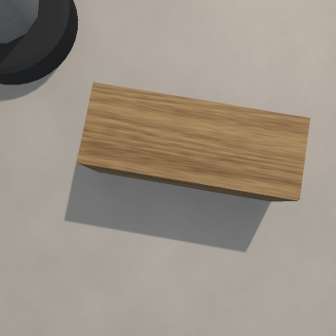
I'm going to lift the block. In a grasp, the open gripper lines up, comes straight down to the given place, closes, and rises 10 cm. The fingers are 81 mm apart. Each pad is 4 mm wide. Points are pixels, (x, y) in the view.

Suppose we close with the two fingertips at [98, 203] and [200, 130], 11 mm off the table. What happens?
A finger hits the block on the way in.
